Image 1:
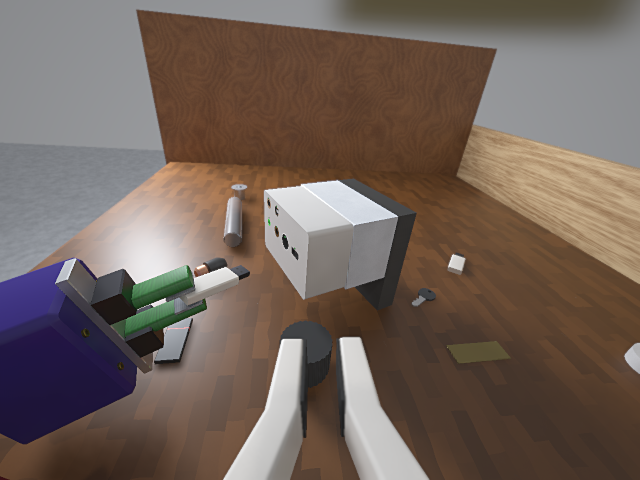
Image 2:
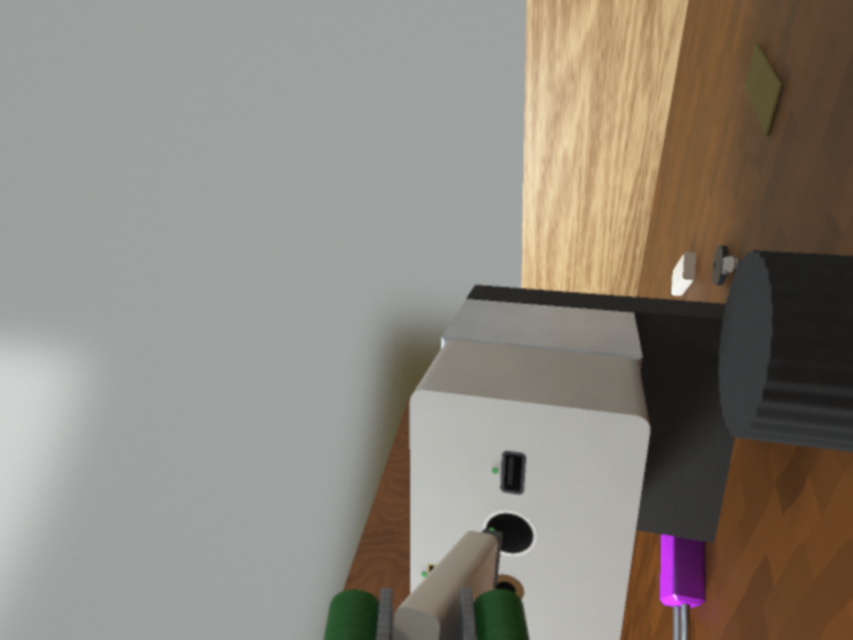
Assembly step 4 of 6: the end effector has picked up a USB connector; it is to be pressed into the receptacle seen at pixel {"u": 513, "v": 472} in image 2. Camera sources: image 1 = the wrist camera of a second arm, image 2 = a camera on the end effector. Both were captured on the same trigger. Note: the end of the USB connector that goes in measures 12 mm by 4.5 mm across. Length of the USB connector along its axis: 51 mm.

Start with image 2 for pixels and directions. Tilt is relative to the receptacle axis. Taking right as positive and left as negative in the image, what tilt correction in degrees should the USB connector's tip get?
-8°
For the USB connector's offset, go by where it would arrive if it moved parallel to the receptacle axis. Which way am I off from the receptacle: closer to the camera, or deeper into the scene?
Closer to the camera.
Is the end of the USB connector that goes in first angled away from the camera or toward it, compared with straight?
away
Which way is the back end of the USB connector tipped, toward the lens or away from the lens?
Toward the lens
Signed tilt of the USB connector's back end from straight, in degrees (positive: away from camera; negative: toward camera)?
-19°
